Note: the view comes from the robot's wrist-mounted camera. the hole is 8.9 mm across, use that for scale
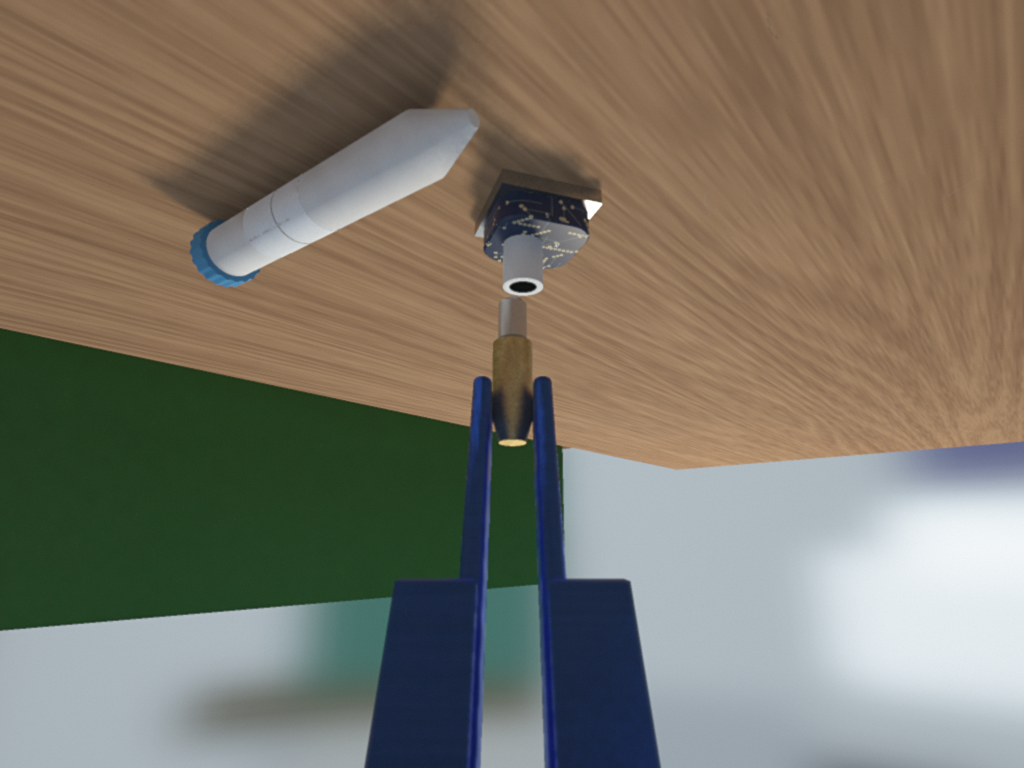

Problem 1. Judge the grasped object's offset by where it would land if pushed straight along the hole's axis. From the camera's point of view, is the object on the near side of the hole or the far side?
The near side.
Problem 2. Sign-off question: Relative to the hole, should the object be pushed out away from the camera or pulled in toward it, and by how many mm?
Out away from the camera, 7.0 mm
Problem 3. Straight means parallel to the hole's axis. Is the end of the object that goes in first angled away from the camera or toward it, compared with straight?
away
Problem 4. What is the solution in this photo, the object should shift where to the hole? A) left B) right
B
